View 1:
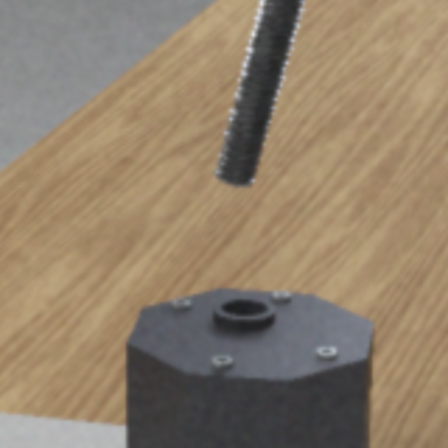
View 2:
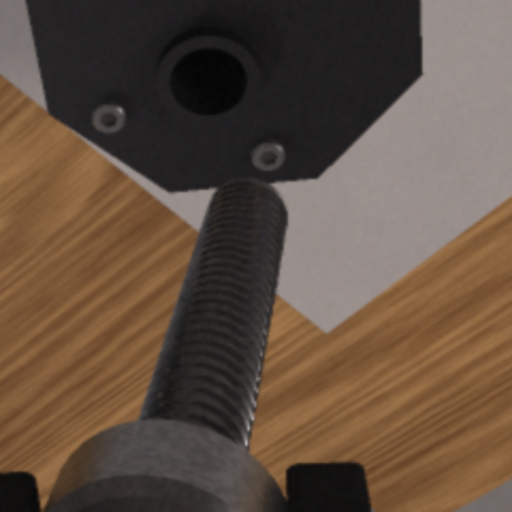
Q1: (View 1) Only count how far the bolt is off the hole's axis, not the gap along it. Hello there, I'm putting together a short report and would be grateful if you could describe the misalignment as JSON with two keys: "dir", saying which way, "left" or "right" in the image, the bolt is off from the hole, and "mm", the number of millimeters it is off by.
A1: {"dir": "left", "mm": 3.3}
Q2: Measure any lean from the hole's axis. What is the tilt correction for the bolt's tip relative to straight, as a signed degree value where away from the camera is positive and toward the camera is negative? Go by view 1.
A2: -4°
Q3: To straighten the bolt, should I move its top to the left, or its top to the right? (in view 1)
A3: Top to the left
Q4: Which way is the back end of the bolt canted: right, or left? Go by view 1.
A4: It's canted right.
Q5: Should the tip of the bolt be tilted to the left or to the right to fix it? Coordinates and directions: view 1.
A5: The tip should be tilted to the right.
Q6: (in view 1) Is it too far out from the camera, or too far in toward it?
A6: Too far in toward the camera, 2.5 mm.
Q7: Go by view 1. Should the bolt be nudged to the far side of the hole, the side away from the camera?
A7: Yes
